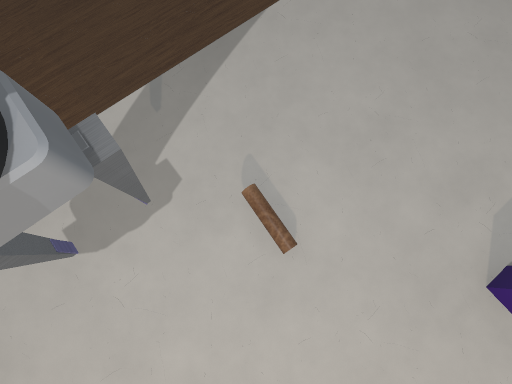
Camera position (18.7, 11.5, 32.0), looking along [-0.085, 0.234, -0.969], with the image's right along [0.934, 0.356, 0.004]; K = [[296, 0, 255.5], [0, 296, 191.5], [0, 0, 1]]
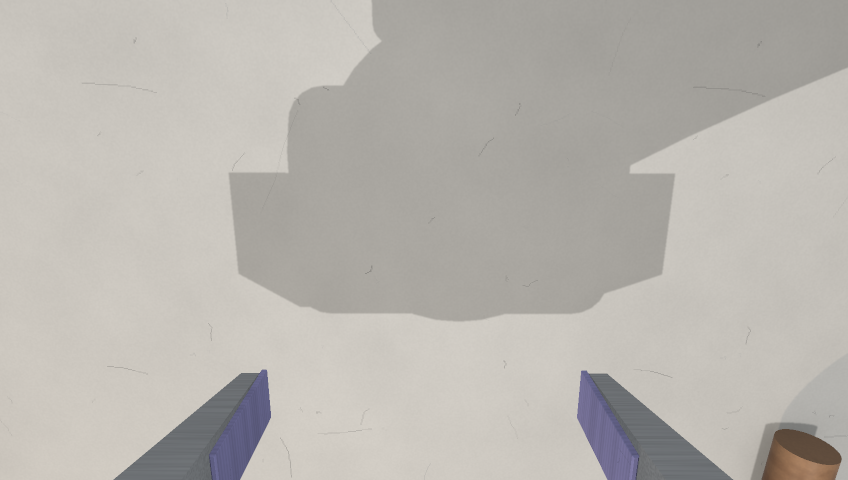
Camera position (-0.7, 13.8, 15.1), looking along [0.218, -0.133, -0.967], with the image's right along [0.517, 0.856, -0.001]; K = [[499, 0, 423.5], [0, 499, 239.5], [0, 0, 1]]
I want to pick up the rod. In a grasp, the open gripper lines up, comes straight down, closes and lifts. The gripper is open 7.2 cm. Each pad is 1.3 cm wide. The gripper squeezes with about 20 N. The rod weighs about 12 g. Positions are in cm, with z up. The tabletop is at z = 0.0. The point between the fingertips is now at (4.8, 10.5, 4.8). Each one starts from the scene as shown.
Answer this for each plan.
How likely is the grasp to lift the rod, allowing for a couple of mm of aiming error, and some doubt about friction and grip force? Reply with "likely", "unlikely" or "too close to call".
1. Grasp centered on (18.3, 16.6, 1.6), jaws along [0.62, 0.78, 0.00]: unlikely
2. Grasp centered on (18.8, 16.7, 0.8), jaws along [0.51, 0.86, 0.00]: likely
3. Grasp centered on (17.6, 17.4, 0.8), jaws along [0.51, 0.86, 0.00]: likely
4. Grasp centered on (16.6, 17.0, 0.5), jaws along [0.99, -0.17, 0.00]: unlikely
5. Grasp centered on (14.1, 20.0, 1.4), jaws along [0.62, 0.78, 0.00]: unlikely
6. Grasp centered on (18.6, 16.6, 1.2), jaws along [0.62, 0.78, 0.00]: too close to call
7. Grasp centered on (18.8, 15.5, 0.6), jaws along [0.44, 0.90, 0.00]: likely
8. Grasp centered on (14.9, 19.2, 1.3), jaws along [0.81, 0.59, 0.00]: unlikely
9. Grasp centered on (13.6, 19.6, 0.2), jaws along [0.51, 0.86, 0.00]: unlikely
